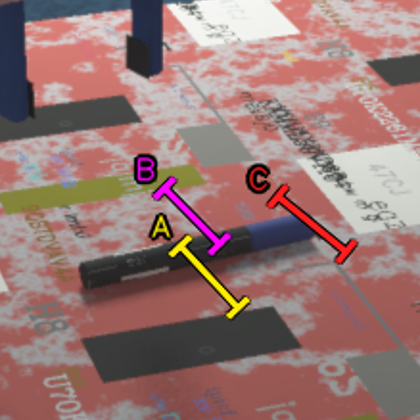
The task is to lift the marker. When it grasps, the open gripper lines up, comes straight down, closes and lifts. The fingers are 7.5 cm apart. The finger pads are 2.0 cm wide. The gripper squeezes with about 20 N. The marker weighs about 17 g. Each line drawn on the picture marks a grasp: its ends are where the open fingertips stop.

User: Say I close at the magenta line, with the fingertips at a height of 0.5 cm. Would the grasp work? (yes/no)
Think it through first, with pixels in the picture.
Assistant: Open fingertips: (164, 188) and (219, 244)
Way in: a finger hits the marker at (231, 231).
Answer: no
